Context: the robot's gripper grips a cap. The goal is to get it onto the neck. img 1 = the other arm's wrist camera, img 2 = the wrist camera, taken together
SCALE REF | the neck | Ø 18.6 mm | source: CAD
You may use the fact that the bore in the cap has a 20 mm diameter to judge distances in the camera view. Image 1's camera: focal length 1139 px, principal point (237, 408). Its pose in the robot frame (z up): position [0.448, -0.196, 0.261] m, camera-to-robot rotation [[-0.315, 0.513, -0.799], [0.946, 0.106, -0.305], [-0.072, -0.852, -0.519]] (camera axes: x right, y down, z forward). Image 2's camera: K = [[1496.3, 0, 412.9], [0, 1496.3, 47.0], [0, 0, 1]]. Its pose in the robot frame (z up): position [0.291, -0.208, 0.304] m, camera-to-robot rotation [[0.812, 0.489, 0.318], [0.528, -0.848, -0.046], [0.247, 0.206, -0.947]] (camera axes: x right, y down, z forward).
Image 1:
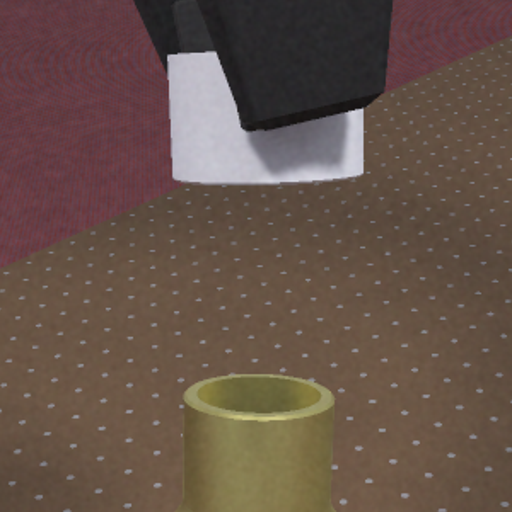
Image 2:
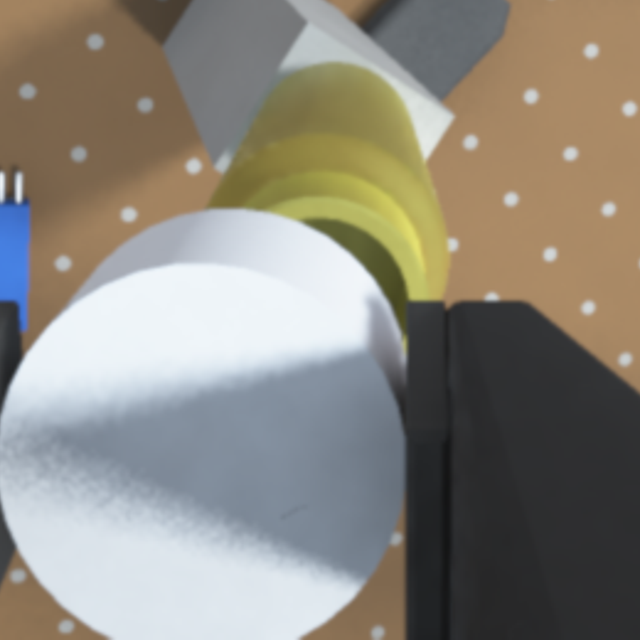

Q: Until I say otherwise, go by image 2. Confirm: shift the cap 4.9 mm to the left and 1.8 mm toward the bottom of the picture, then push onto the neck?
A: No. That move goes the wrong way. Swing the cap's rear end 2 deg to the right and 2 deg toward the top of the picture, pivoting on its leading end. Shift the cap 4.9 mm to the right and 1.8 mm toward the bottom of the picture. Then slide it straight on.
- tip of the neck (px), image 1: (259, 393)
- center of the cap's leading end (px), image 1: (268, 177)
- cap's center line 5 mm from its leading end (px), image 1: (267, 134)
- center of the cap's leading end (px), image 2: (232, 380)
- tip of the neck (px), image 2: (317, 309)
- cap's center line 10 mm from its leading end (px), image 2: (211, 436)
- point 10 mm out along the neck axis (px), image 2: (313, 341)
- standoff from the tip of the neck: 25.7 mm
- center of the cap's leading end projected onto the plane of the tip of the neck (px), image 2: (257, 288)
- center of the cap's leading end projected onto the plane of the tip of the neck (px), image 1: (263, 382)
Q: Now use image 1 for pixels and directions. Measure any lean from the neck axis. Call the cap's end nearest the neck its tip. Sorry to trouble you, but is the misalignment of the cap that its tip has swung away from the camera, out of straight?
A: No
